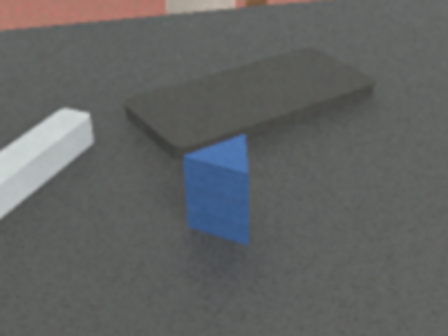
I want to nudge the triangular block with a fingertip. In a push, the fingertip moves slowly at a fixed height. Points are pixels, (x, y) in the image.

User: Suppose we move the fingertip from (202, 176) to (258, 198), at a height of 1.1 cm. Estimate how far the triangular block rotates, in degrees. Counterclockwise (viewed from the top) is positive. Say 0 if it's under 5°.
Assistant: -53
